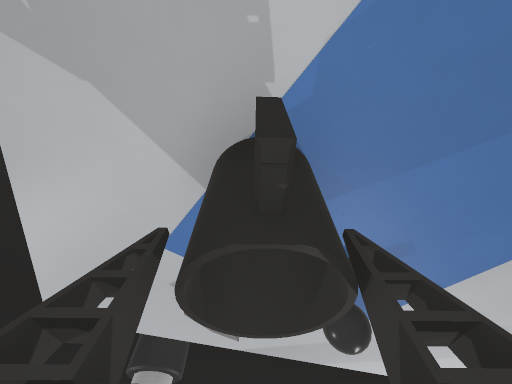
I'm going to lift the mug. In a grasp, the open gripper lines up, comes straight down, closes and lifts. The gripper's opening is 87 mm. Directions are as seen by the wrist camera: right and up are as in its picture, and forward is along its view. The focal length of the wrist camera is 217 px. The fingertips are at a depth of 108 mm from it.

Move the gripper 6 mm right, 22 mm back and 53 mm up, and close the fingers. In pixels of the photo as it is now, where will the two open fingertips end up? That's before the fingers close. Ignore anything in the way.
(162, 107) and (381, 109)

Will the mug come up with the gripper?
Yes.
